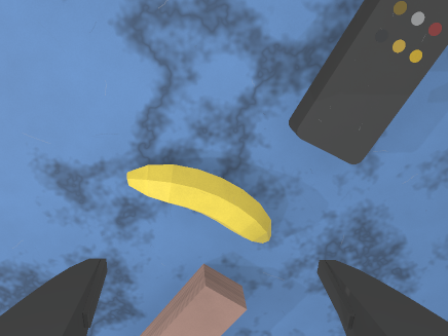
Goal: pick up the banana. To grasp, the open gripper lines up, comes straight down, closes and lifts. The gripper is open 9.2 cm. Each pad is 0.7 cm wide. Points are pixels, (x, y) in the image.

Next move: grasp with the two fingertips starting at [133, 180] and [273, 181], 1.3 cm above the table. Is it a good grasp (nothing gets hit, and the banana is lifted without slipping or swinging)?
No
